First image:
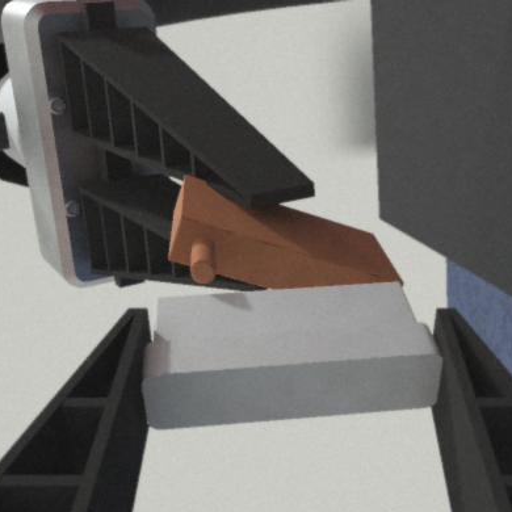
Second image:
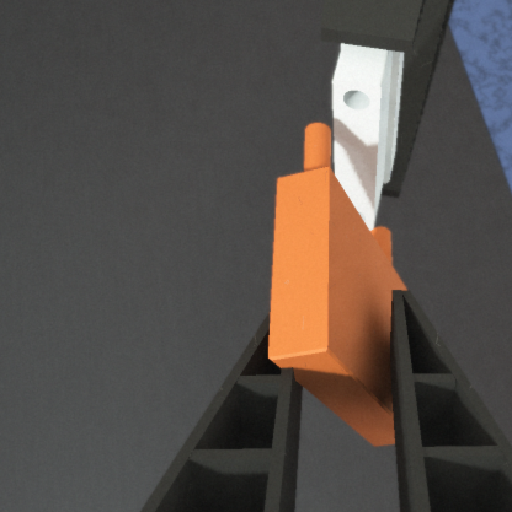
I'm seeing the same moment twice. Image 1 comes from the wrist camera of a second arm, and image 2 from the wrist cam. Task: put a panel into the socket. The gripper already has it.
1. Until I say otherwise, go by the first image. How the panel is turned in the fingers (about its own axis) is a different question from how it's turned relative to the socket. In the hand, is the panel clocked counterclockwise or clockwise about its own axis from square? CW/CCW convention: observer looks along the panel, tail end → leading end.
Counterclockwise
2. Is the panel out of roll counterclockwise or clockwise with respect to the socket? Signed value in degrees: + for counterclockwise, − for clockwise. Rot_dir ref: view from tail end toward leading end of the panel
+21
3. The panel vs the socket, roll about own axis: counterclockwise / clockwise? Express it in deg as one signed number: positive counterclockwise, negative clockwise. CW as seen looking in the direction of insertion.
+21
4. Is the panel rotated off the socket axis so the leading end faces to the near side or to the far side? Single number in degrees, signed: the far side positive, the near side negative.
-11
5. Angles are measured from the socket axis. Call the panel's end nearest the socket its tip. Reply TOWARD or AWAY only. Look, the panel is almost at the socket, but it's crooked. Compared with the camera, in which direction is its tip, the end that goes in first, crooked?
TOWARD
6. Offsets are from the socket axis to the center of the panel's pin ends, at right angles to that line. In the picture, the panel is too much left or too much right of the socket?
Too much right
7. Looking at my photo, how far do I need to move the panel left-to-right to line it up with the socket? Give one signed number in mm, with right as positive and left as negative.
-3.5 mm
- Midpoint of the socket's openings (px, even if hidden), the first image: x=279, y=309
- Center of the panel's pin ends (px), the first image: x=296, y=299
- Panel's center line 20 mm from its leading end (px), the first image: x=286, y=262
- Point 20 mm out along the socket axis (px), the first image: x=269, y=254
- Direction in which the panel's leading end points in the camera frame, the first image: [0.10, 0.43, -0.90]
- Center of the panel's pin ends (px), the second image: x=352, y=185
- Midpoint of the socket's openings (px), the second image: x=355, y=164
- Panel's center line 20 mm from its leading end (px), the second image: x=353, y=267
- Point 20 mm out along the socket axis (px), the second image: x=336, y=244
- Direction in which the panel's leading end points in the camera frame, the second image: [-0.02, -0.88, 0.48]
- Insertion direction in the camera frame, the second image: [0.17, -0.85, 0.49]
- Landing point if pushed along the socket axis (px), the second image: x=354, y=175
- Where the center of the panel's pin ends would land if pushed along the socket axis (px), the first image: x=298, y=307
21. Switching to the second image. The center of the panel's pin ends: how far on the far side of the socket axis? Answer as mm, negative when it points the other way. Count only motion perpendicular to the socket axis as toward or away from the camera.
+3.5
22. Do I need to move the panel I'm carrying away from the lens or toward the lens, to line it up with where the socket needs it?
I need to move it toward the lens.
